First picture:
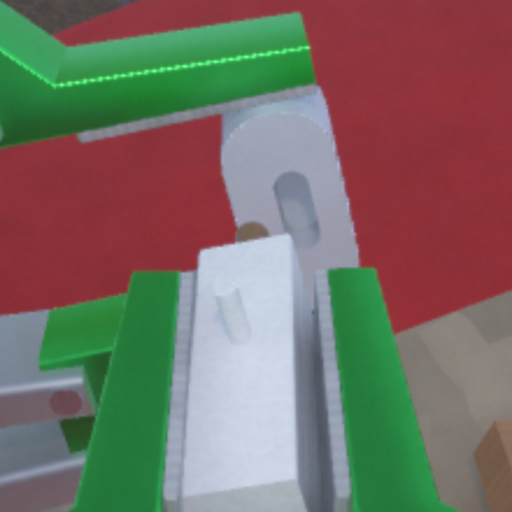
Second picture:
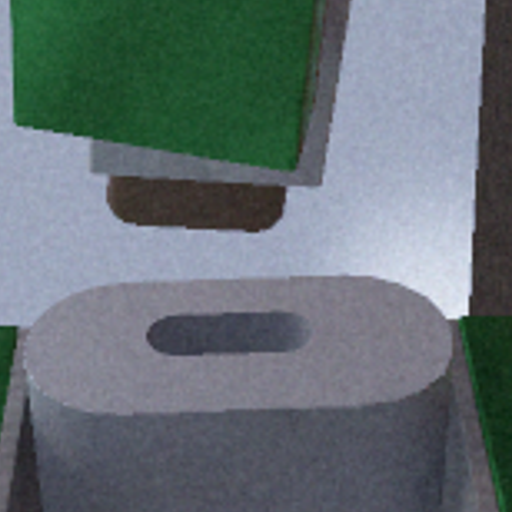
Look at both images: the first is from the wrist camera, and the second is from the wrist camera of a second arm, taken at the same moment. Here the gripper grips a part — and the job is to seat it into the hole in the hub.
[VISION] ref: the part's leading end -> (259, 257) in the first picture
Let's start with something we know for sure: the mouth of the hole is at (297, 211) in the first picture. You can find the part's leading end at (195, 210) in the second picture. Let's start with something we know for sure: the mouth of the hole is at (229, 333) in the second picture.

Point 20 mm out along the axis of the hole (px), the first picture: (305, 294)
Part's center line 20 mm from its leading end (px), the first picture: (257, 376)
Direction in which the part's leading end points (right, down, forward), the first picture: [-0.01, -0.56, 0.83]
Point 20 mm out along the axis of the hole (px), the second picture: (224, 73)
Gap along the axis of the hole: 13.2 mm
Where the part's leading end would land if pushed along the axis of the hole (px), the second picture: (201, 378)
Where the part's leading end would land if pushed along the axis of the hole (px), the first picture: (257, 205)

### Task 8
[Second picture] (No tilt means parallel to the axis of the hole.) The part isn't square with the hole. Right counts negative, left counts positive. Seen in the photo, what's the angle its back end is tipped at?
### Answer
-6.5°

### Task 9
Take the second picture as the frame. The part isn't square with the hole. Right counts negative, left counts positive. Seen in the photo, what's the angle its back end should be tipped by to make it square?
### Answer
6.5°

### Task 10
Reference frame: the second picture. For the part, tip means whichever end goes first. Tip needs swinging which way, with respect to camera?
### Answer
Toward the camera.

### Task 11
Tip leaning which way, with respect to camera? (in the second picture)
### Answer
Away from the camera.

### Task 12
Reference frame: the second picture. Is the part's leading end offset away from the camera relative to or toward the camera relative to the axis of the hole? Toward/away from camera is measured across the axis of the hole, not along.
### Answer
Toward

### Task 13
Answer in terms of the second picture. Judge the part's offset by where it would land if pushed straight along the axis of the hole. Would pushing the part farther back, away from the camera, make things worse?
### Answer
No

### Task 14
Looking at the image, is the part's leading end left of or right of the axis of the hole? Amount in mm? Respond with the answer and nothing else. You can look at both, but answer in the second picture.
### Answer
2.0 mm left

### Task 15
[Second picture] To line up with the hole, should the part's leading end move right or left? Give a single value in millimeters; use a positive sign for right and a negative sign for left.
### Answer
2.0

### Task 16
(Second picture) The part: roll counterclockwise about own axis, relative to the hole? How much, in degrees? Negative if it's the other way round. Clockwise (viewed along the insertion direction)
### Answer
0.1

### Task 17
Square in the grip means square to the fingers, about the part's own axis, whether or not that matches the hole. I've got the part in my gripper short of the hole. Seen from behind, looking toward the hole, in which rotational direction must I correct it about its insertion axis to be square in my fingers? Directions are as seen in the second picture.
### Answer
Clockwise

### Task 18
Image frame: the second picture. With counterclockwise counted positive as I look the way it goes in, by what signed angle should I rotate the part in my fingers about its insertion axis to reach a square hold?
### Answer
-13.0°

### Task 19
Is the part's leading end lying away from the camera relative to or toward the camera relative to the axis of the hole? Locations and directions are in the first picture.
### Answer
Toward
